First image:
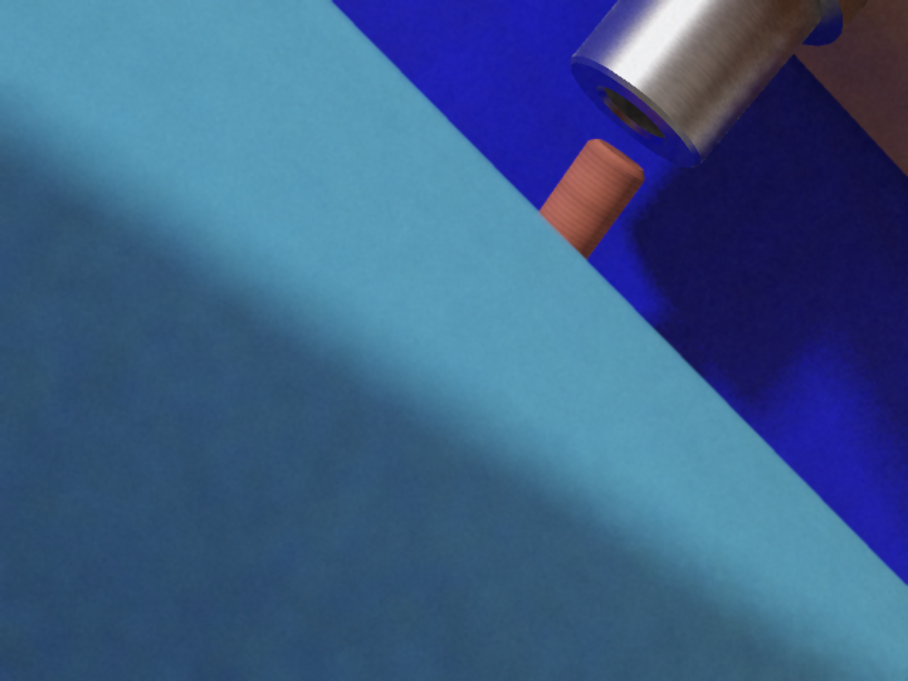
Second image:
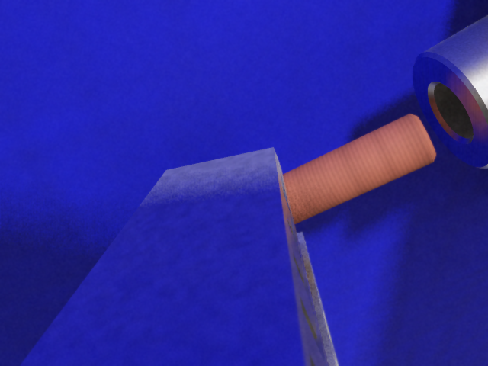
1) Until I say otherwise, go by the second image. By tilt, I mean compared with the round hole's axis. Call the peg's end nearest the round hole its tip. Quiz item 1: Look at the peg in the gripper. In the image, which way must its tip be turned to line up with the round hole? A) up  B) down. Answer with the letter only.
A
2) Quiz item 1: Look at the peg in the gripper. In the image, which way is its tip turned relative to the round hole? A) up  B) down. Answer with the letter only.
B
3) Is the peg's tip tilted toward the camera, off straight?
Yes.
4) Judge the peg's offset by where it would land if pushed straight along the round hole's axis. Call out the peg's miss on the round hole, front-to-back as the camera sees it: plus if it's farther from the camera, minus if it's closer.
+1 mm
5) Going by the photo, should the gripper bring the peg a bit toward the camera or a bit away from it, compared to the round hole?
A bit toward the camera, 1 mm.
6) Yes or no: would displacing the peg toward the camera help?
Yes
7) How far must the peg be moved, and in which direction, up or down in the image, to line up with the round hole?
1 mm up
